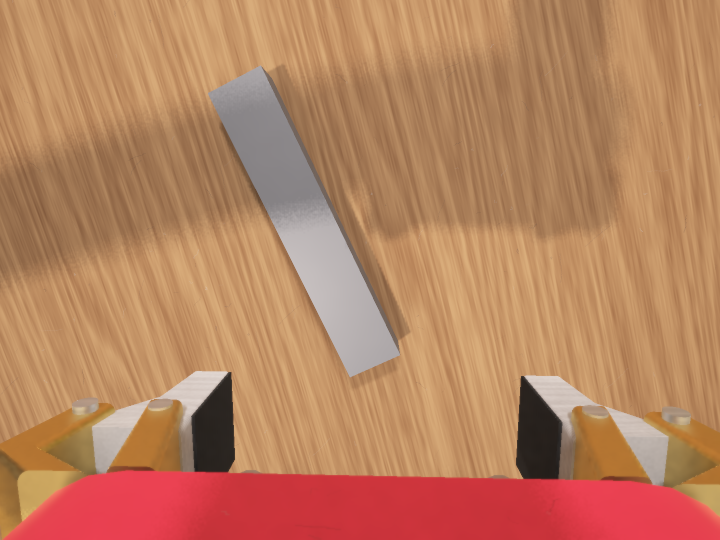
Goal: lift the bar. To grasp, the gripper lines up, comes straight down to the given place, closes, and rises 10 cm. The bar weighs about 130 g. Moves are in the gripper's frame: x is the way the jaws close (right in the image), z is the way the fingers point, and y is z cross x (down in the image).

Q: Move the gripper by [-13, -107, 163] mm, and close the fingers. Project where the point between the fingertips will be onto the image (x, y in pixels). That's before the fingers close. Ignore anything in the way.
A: [353, 105]

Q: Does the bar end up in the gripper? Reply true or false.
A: false

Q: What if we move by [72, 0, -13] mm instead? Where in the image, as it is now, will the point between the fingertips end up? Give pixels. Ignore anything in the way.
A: [698, 450]

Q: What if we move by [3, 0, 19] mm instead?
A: [385, 387]

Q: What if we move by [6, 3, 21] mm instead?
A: [396, 395]

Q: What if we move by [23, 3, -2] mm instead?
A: [465, 435]
